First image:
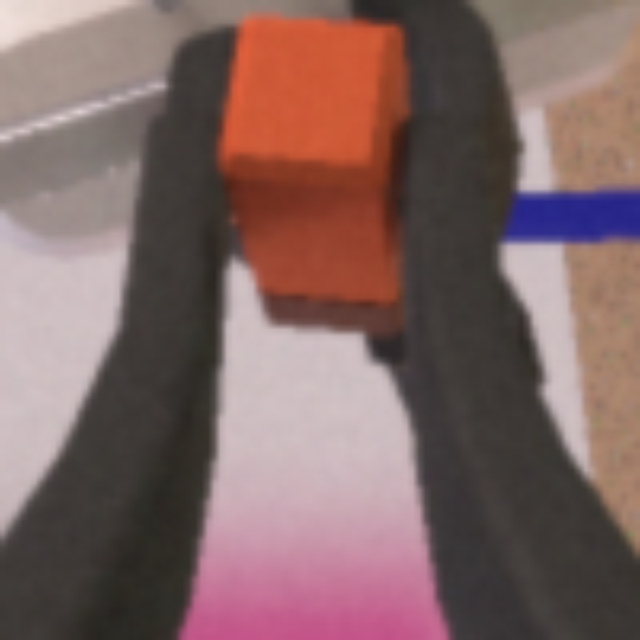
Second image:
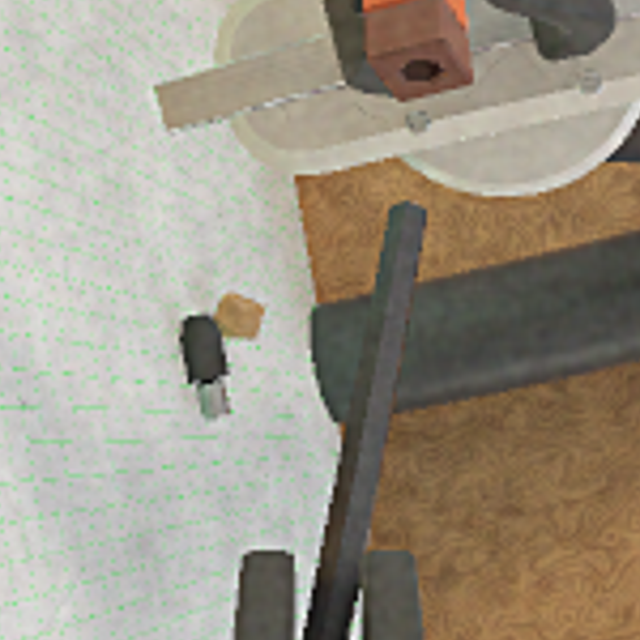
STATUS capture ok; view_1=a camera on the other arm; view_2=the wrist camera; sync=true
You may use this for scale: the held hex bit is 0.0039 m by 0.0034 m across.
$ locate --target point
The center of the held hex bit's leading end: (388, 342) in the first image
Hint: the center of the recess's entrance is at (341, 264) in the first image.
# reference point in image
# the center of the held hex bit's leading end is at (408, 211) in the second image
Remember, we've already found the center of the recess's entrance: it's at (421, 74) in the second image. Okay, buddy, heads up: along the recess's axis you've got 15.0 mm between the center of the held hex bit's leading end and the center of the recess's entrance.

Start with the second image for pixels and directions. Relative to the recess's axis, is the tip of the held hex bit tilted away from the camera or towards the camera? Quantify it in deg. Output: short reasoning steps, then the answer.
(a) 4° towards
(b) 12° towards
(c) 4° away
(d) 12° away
If it were straight, the held hex bit would be seen about 63° from end-on
It's seen about 51° from end-on
Its rear end leans 63 - 51 = 12° towards the camera, so its tip points away from the camera
So: d
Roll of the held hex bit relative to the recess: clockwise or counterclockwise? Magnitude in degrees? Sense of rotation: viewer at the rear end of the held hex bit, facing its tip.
19° clockwise
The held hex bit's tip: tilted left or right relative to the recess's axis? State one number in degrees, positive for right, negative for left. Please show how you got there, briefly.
Tip at (408, 211)
30 mm back along its center line: (353, 500)
If it were straight, that would be at (427, 528)
The difference has a component of 69.1 px left
At about 12.05 px/mm, that's 69.1 / 12.05 = 5.7 mm
Its rear end leans asin(5.7 / 30) = 11° that way, so its tip points right
So: 11
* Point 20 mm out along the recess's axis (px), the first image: (358, 361)
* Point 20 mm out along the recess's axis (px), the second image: (436, 255)
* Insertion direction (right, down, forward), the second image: [-0.02, -0.96, 0.26]
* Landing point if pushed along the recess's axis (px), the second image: (398, 79)
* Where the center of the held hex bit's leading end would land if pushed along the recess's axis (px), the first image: (379, 267)
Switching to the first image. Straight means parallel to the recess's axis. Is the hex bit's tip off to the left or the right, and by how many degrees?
The left, 10°
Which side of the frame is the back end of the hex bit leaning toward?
Right
